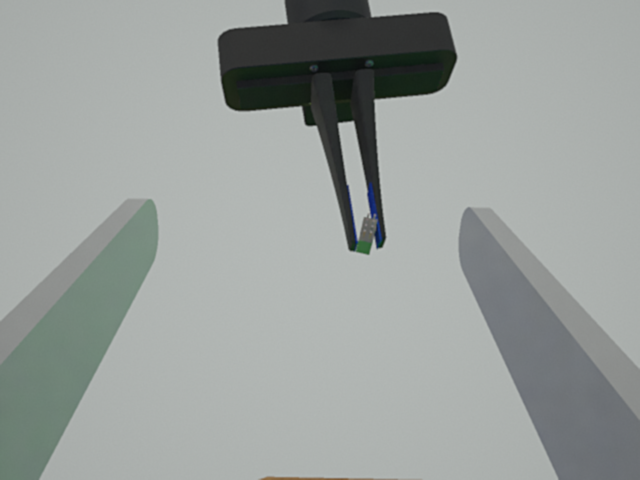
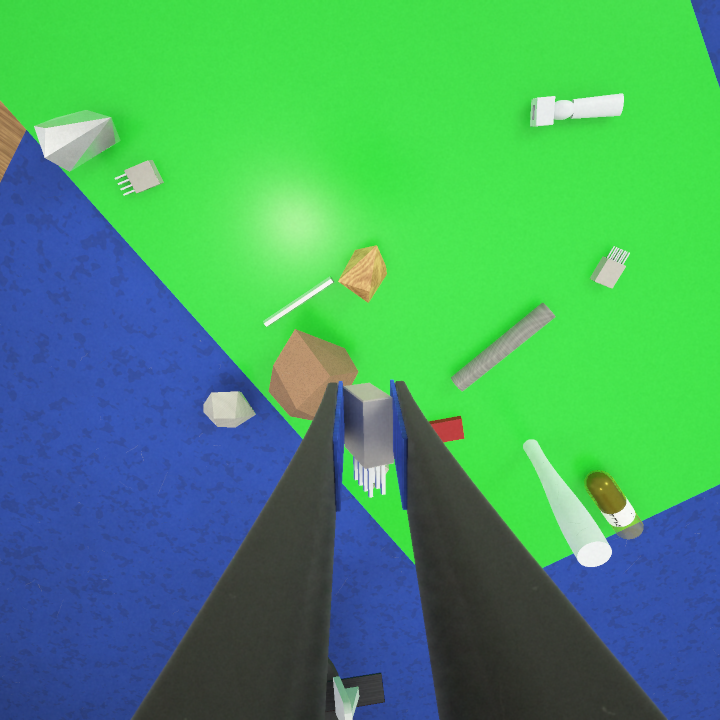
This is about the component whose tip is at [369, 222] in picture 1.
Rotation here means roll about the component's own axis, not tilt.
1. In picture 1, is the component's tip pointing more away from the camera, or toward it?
Toward
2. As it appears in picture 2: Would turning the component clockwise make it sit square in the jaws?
Yes
